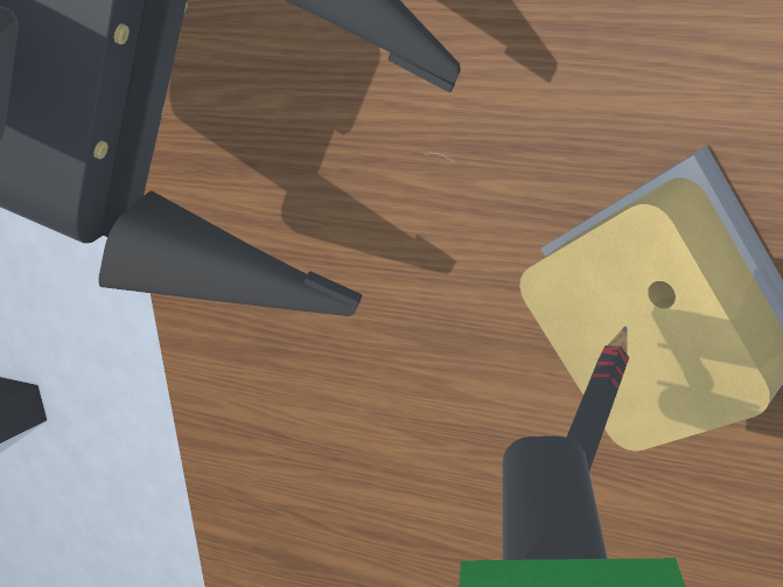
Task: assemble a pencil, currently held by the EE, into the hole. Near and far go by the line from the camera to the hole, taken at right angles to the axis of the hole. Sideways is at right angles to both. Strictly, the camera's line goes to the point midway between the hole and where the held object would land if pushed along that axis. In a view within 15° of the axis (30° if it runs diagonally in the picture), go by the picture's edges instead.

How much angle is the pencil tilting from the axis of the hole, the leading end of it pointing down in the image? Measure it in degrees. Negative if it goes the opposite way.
-13.5
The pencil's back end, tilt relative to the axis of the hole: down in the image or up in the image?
Down
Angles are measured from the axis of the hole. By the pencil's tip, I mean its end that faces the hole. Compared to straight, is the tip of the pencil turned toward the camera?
No
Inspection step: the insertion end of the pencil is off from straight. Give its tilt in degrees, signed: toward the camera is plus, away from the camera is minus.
-8.6°
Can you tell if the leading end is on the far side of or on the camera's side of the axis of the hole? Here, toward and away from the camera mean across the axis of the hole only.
Camera's side
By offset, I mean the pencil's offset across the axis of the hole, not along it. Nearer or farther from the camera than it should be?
nearer
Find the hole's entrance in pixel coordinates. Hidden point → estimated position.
(661, 294)
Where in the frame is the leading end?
(625, 327)
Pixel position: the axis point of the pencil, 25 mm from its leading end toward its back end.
(607, 374)
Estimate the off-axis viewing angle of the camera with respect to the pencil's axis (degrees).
32.2
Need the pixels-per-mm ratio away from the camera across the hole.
2.6
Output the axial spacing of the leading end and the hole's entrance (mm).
29.2
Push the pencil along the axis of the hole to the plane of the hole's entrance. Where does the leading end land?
(667, 288)
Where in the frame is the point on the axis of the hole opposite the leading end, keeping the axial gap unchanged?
(619, 334)
